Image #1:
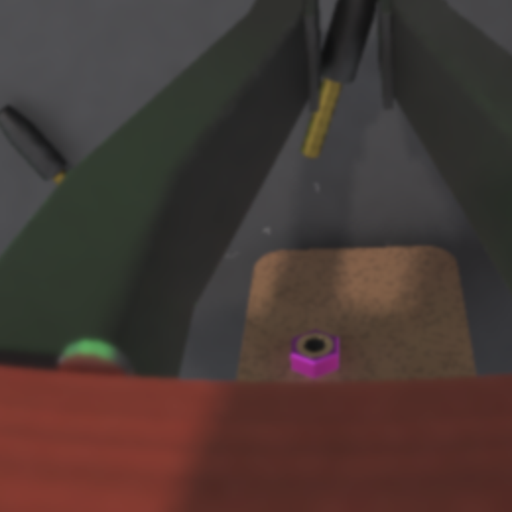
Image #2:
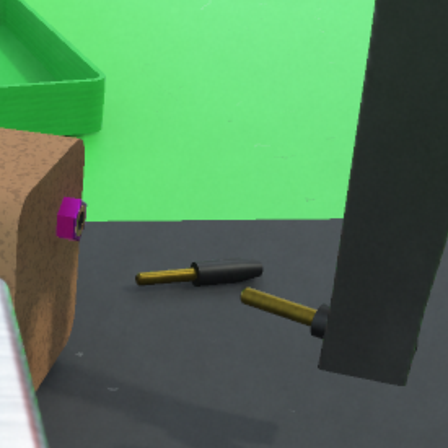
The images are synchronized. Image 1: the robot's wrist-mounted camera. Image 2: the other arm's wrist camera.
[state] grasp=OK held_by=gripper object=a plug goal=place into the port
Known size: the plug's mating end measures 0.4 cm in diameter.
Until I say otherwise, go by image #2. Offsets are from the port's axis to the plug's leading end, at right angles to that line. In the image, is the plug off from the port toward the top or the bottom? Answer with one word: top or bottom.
bottom
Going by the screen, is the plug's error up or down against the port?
The error is down on the screen.
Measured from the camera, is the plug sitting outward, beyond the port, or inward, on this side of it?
Outward
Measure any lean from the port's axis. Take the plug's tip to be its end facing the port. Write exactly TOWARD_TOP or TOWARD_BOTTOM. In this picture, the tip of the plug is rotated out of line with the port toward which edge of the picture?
TOWARD_TOP
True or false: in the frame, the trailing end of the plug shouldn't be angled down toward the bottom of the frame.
True
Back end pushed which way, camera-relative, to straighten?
Away from the camera.
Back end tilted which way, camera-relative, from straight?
Toward the camera.
